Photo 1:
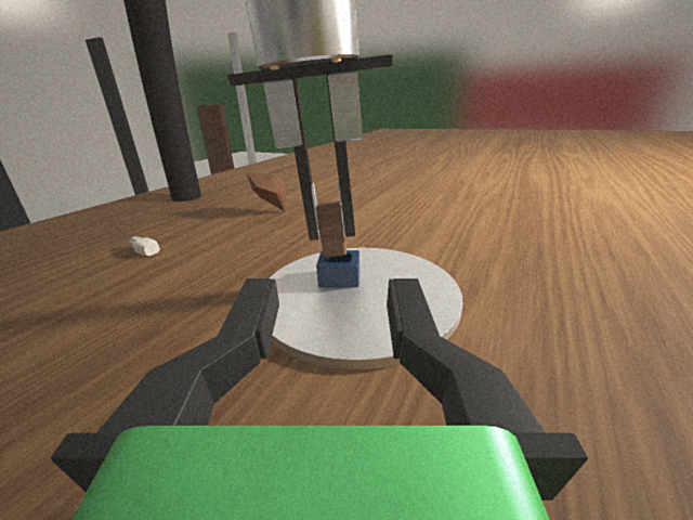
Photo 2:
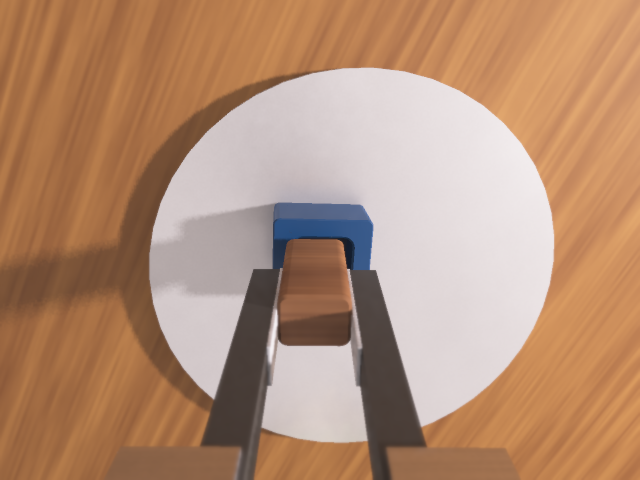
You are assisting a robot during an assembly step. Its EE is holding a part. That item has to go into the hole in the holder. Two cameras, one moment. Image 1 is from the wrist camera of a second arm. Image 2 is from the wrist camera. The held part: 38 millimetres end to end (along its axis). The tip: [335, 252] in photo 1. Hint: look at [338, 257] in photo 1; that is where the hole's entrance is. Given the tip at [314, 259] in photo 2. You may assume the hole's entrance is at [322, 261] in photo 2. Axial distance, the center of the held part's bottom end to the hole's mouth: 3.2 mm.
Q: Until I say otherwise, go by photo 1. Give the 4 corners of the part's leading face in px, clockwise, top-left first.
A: [325, 250], [345, 248], [345, 255], [324, 257]
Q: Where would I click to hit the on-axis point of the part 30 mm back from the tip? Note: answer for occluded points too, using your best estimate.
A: [330, 215]
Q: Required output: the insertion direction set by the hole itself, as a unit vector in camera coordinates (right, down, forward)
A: [0.04, 0.90, 0.44]
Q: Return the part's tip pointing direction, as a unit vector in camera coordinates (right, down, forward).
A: [0.11, 0.89, 0.44]
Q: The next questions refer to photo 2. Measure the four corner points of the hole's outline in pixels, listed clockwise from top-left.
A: [292, 237], [353, 238], [350, 283], [291, 282]
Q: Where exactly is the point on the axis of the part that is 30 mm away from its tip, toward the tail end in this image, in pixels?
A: [314, 306]
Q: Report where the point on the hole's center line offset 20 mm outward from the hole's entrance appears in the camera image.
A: [327, 289]
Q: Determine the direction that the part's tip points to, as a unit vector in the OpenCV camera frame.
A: [-0.01, -0.35, 0.94]
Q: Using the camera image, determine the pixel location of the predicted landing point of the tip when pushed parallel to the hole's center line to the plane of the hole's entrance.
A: [314, 255]
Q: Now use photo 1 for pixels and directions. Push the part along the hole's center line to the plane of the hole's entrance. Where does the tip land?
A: [335, 256]
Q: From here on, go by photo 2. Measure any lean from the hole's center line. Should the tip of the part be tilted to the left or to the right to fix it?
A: The tip should be tilted to the left.
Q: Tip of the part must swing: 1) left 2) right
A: 1
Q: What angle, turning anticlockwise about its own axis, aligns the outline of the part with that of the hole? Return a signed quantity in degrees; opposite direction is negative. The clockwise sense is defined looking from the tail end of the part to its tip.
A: -2
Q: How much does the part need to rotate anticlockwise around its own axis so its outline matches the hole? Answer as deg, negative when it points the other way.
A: -2
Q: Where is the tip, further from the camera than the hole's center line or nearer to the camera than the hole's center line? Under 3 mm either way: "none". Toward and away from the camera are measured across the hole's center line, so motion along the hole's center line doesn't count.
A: none
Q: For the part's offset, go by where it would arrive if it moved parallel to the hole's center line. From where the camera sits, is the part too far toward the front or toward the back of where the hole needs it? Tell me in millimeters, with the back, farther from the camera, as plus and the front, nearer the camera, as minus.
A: -2.4 mm
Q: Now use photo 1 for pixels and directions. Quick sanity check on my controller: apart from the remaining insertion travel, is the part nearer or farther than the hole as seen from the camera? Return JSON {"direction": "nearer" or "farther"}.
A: {"direction": "farther"}
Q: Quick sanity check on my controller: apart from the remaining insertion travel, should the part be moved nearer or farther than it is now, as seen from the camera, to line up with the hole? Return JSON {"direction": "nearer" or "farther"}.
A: {"direction": "nearer"}
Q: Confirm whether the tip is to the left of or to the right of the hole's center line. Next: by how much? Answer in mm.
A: left, 2.3 mm
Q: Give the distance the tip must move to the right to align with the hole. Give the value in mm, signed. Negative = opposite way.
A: 2.3
